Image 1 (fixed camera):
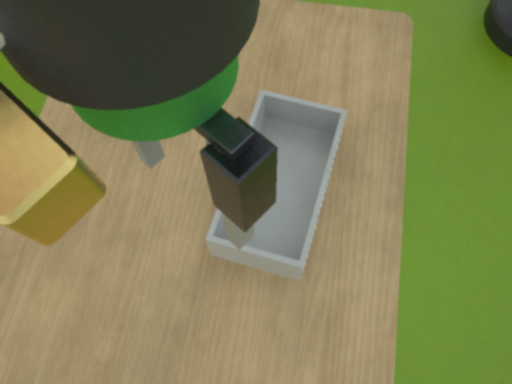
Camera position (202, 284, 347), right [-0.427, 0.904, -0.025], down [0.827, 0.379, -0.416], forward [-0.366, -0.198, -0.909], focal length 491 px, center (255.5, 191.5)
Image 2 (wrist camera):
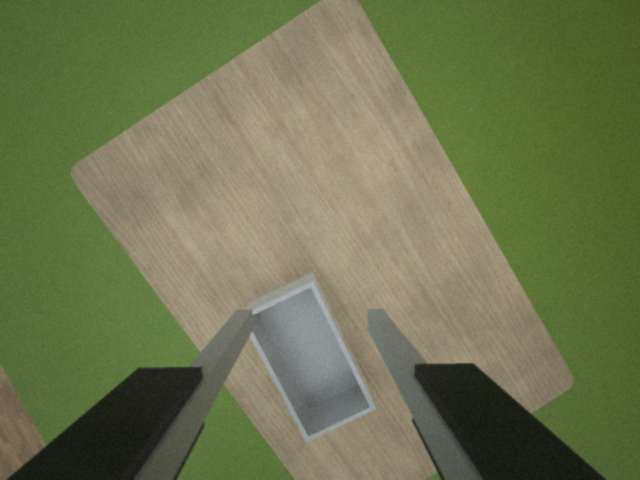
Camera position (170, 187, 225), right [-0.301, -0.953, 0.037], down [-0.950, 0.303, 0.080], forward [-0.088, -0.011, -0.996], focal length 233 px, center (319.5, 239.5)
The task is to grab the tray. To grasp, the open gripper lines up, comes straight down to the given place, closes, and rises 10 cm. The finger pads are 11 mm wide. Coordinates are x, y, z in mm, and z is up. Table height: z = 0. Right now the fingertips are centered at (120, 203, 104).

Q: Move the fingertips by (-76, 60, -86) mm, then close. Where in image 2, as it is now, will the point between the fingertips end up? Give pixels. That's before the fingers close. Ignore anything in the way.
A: (274, 375)

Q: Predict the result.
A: It's held firmly, and lifts cleanly.

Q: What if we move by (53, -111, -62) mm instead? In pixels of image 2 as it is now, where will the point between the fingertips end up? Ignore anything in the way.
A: (424, 180)

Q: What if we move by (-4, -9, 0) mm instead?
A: (328, 320)
